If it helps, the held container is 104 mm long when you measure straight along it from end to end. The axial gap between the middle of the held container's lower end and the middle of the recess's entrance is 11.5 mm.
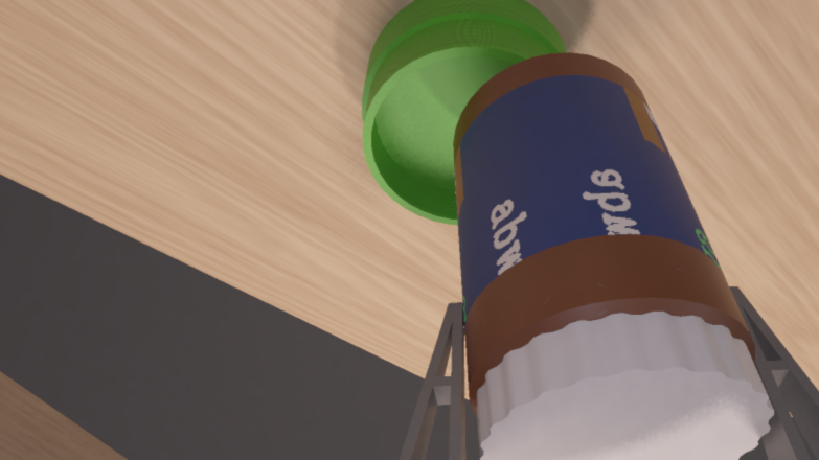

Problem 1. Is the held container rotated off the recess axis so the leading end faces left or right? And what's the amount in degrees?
2 deg left

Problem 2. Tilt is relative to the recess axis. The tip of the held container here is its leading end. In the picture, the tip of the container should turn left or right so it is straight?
right

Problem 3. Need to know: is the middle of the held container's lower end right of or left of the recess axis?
Right

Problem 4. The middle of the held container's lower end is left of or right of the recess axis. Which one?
Right

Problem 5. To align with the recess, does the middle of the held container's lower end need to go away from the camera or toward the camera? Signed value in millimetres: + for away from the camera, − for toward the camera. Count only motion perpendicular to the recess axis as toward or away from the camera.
7.6

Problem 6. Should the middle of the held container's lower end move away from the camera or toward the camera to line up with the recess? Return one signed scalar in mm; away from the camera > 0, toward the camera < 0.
7.6

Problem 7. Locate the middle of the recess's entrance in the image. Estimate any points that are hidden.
(470, 148)

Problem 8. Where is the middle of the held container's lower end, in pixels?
(549, 141)

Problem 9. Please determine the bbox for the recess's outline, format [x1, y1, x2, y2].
[372, 56, 569, 220]

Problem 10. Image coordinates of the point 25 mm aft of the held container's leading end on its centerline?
(561, 192)

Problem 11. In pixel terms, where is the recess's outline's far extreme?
(481, 219)

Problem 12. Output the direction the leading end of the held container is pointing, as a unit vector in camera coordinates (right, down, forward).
[-0.05, -0.76, 0.65]

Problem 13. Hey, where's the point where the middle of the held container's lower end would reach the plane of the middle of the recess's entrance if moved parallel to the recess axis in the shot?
(545, 119)

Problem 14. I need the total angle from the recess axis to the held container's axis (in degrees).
2
